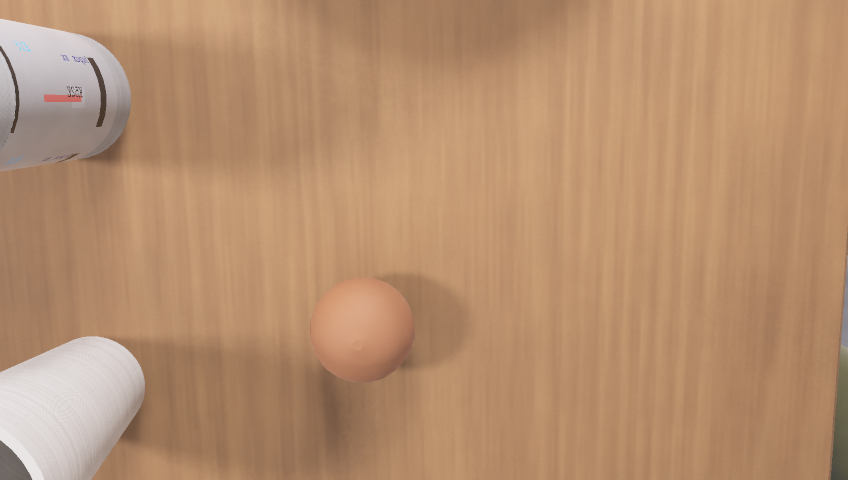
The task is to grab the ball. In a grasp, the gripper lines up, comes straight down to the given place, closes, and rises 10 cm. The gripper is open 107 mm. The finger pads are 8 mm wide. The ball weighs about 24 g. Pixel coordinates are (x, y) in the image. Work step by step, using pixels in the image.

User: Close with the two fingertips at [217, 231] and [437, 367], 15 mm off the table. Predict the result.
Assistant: Way in: clear.
The fingers overlap it by 28 mm from their tips.
Width at the pads: 42 mm
Once gripped, the pads press on it head-on.
Weight: about 24 g
Center of mass: [362, 329], 1 mm horizontally from the middle of where it's gripped
The pads can hold that.
Answer: It's held firmly, and lifts cleanly.
